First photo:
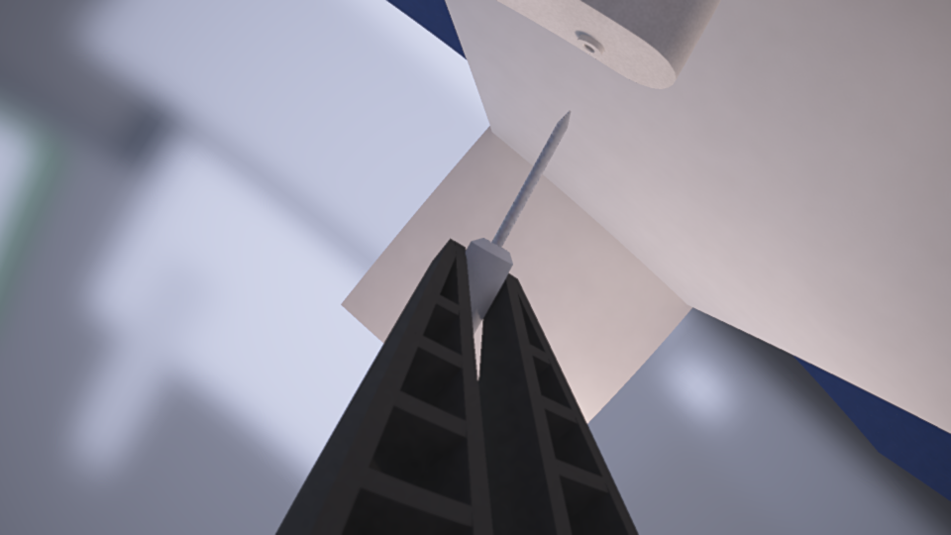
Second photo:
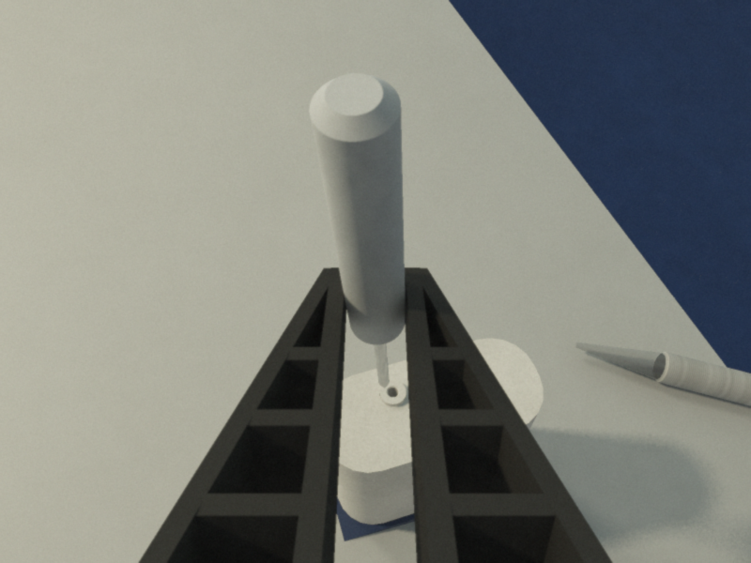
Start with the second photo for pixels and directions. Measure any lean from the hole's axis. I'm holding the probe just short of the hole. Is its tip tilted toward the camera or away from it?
Away from the camera.

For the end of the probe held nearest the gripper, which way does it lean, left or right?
left

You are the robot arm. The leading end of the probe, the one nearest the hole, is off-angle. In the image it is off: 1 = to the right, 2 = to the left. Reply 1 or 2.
1

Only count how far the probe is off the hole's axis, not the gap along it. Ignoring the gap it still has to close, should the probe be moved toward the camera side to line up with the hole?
No

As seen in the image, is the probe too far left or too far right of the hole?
Too far left
